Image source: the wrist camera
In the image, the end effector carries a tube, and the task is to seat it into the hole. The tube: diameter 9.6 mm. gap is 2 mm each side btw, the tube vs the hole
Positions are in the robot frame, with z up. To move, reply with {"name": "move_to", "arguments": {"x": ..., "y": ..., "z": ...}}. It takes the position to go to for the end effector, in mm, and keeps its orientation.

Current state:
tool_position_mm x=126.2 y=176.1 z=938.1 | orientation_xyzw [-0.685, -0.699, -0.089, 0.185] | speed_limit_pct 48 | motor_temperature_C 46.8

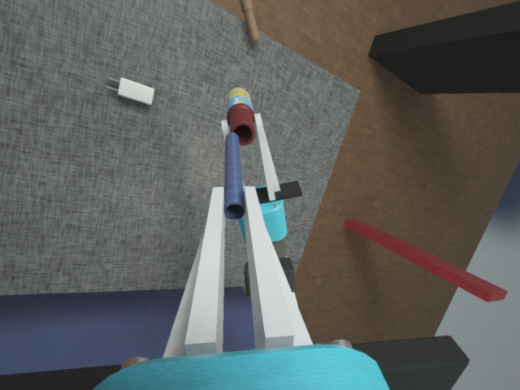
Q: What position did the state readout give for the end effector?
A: x=126.2 y=176.1 z=938.1
